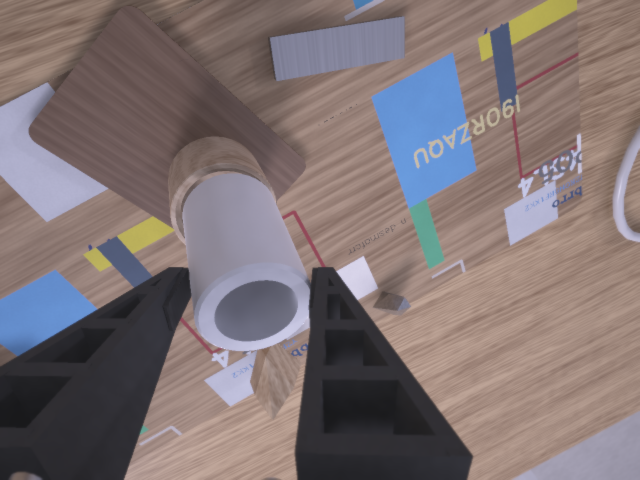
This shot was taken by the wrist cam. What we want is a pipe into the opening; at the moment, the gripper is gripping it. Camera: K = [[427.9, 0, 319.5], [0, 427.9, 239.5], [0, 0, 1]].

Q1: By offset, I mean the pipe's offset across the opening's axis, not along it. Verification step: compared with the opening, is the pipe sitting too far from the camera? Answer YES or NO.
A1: NO
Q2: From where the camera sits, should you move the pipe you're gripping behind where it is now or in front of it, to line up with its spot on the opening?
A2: Behind
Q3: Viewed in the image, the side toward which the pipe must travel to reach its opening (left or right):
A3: Left
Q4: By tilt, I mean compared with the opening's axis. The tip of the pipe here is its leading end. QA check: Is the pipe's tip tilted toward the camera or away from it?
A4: The tip is tilted 6° toward the camera.
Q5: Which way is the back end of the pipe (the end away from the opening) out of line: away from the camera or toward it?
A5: Away from the camera
